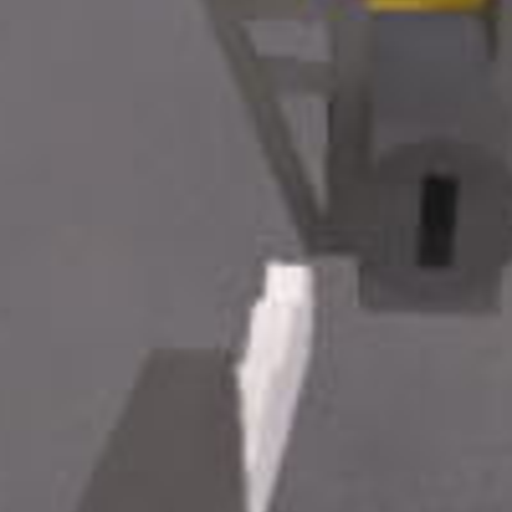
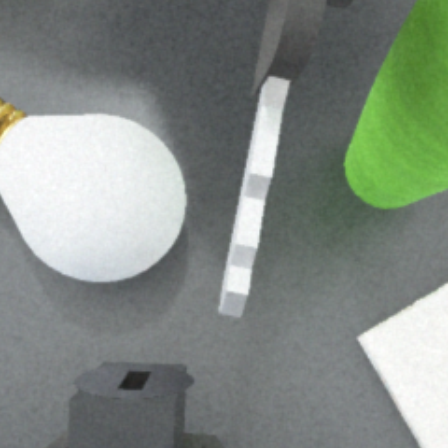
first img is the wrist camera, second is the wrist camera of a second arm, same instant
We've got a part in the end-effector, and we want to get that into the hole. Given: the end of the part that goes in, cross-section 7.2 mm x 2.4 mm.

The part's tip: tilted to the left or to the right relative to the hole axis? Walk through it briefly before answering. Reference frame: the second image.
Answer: Tip at [229, 313]
30 mm back along its center line: [280, 59]
If it were straight, that would be at [242, 51]
The difference has a component of 39.4 px to the right
At about 8.7 px/mm, that's 39.4 / 8.7 = 4.5 mm
Its tail end leans asin(4.5 / 30) = 9° that way, so its tip points to the left
Final answer: left
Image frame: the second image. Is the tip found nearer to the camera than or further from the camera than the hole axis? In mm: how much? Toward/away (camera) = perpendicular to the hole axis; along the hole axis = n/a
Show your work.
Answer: The second image: tip at [229, 313], hole at [135, 380]
The first image: tip at [296, 288], hole at [437, 221]
Let g be the gap along the axis, d the offset away from the second image's camera, and s the offset to the right in the second image
s ≈ 10.4 mm
In the second image it looks 7.4 mm out along the axis: 0.96 g + 0.28 d - 0.02 s = 7.4
In the first image it looks 2.6 mm out along the axis: 0.43 g + 0.89 d - 0.15 s = 2.6
Solving: g = 7.6 mm, d = 1.0 mm
Final answer: further, 1.0 mm
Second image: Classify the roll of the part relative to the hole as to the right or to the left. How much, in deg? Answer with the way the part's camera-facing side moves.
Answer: right, 5 deg
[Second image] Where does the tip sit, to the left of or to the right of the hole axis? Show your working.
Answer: Tip at [229, 313], hole at [135, 380]
Gap along the axis ≈ 7.6 mm
Pushed straight in, it lands at [226, 378]
Its miss has a component of 91.3 px to the right
Scale that way ≈ 8.8 px/mm
Offset = 91.3 / 8.8 = 10.4 mm
Final answer: right
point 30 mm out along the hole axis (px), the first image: [480, 445]
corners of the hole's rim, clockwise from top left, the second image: [129, 370], [151, 371], [142, 390], [116, 389]
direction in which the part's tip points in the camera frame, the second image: [-0.20, 0.98, 0.02]
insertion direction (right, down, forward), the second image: [-0.05, 1.00, 0.05]
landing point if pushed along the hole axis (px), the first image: [296, 241]
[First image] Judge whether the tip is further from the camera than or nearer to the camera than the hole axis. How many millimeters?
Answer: further, 0.4 mm
